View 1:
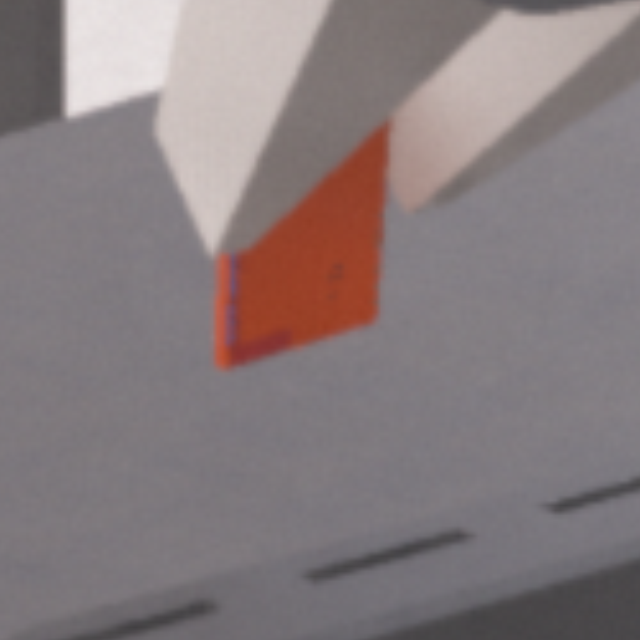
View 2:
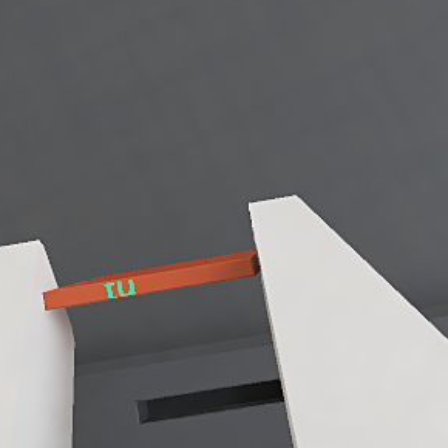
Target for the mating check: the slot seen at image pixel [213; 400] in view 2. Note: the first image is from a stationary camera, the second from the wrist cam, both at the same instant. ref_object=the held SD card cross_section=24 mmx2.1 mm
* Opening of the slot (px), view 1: x=387, y=554
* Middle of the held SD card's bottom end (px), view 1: x=296, y=344
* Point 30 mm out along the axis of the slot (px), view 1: x=398, y=321
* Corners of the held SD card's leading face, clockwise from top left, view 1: x=214, y=365, x=366, y=317, x=377, y=323, x=223, y=371
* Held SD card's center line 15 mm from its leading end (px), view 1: x=302, y=232
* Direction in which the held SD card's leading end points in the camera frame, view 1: [0.02, 0.78, 0.63]
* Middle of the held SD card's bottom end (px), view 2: x=183, y=269
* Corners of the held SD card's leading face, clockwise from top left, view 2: x=103, y=276, x=264, y=248, x=267, y=263, x=105, y=290
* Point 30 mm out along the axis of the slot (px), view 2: x=201, y=414
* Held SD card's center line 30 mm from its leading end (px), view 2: x=148, y=283
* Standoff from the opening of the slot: 22 mm
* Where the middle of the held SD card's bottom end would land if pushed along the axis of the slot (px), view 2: x=194, y=280
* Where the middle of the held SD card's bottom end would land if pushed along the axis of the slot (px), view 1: x=291, y=508
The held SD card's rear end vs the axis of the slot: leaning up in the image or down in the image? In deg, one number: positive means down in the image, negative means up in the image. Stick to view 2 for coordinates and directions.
7
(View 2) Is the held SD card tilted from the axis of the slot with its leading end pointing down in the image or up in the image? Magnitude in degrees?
Up, 7°
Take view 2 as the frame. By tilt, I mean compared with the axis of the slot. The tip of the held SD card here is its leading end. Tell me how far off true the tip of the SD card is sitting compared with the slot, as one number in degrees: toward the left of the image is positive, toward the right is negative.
-3°
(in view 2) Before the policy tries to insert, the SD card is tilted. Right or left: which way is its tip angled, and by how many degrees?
Right, 3 degrees
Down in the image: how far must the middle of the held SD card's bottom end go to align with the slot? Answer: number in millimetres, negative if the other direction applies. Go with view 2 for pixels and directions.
20
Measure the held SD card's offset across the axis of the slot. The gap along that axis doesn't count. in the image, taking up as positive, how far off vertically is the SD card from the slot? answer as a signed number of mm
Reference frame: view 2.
+20 mm
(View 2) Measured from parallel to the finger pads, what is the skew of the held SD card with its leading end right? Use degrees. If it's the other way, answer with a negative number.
4
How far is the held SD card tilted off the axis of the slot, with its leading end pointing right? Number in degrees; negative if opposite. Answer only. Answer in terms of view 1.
-1
